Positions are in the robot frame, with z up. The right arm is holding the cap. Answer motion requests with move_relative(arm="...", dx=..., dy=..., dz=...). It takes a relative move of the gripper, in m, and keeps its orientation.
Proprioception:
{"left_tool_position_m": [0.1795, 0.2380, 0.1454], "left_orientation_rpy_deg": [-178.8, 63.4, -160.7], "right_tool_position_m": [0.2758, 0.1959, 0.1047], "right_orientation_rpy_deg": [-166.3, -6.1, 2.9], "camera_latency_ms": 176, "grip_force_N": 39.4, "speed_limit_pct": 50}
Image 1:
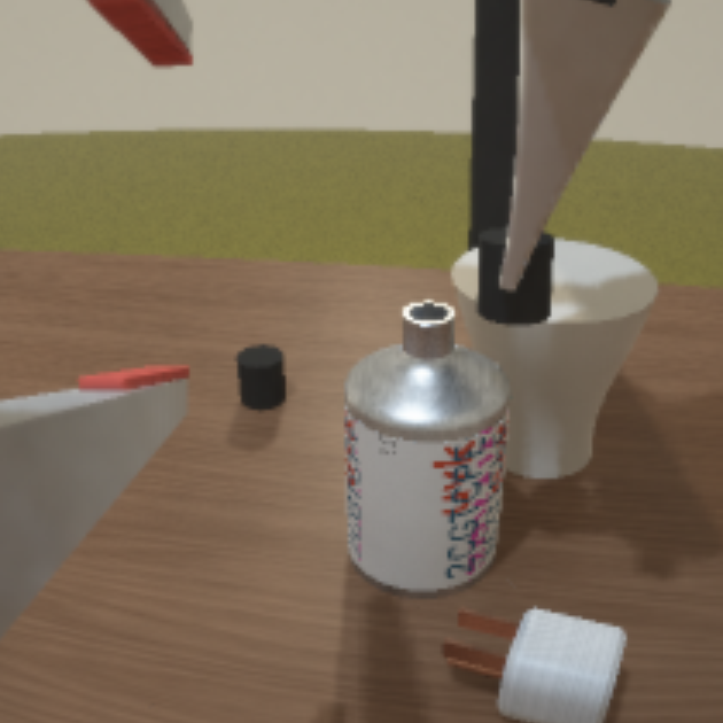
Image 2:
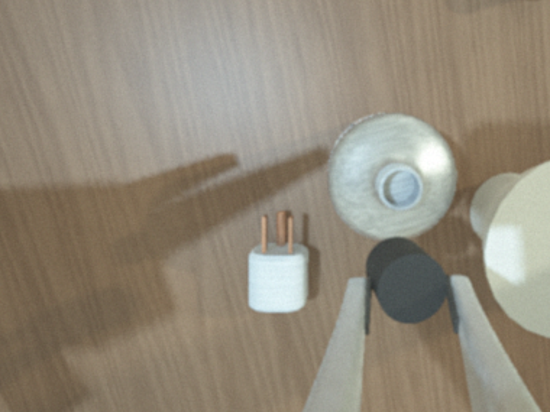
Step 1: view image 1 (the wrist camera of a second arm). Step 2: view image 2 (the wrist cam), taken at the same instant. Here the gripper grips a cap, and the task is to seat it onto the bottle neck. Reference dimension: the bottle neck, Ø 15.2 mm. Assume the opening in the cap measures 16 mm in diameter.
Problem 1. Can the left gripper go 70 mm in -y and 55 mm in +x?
move_relative(arm="left", dx=0.0550, dy=-0.0700, dz=0.0000)
